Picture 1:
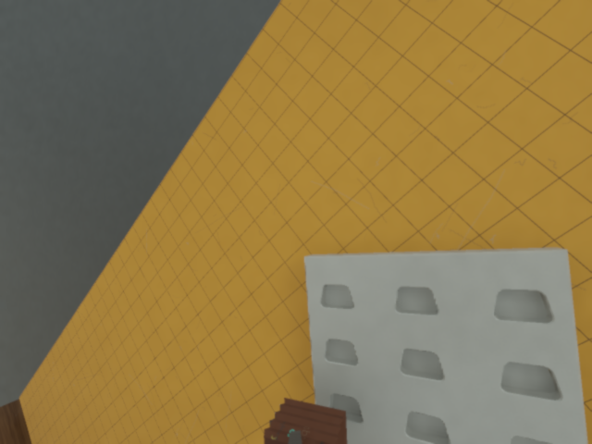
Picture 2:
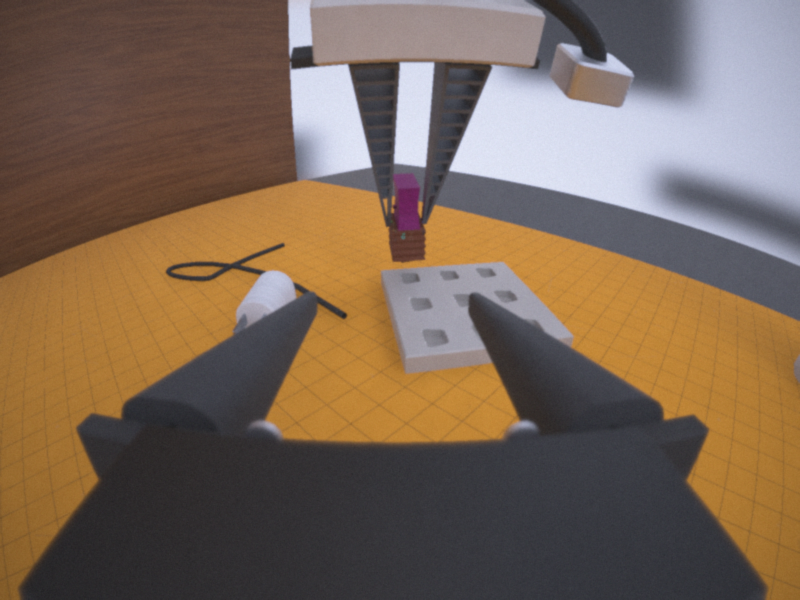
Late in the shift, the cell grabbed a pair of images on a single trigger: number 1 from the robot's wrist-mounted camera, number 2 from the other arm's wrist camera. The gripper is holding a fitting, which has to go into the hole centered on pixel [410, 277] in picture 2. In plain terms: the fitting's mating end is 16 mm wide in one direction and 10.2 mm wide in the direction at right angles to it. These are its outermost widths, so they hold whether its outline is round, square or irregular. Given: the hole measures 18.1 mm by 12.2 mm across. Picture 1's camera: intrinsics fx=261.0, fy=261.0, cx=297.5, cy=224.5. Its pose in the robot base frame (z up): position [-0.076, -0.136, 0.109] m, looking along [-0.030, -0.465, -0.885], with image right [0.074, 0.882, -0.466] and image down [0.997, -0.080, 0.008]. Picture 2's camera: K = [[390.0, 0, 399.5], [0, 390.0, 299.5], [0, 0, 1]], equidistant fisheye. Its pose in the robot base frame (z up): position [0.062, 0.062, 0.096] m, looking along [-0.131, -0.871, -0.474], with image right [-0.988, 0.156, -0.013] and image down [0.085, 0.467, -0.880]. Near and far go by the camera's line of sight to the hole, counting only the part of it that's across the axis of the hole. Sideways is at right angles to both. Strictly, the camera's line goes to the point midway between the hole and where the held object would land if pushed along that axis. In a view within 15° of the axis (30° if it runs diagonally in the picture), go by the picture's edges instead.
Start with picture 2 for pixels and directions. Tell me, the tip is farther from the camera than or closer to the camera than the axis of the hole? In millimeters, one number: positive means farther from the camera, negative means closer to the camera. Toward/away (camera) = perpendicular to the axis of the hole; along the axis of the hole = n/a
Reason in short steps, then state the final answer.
Picture 2: tip at [406, 257], hole at [410, 277]
Picture 1: tip at [317, 419], hole at [344, 408]
Let g be the gap along the axis, d the offset away from picture 2's camera, and s the offset to the right in picture 2
s ≈ -2.6 mm
In picture 2 it looks 14.8 mm out along the axis: 0.91 g + 0.42 d = 14.8
In picture 1 it looks -8.6 mm across the axis (right is positive): -0.95 d - 0.31 s = -8.6
Solving: g = 11.7 mm, d = 9.9 mm
So: 9.9
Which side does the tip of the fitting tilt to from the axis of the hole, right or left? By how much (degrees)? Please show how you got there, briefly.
Tip at [406, 257]
50 mm back along its center line: [405, 192]
If it were straight, that would be at [405, 189]
The difference has a component of 0.0 px left
At about 1.49 px/mm, that's 0.0 / 1.49 = 0.0 mm
Its rear end leans asin(0.0 / 50) = 0° that way
So: 0°
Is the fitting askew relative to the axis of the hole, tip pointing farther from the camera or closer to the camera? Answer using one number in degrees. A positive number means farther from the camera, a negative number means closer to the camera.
7
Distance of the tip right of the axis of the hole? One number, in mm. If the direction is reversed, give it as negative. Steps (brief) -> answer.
Tip at [406, 257], hole at [410, 277]
Gap along the axis ≈ 11.7 mm
Pushed straight in, it lands at [406, 272]
Its miss has a component of 3.6 px left
Scale that way ≈ 1.38 px/mm
Offset = 3.6 / 1.38 = 2.6 mm
So: -2.6
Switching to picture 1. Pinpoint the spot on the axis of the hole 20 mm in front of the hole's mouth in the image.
[331, 435]
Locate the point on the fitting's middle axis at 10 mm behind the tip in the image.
[311, 434]
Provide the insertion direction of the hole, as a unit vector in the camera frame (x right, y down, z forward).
[0.47, -0.01, 0.88]
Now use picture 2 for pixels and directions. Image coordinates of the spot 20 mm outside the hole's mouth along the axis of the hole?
[410, 251]
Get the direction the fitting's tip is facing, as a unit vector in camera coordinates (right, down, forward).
[0.02, 0.82, 0.58]
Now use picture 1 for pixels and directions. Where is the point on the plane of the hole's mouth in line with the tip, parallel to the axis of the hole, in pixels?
[326, 404]
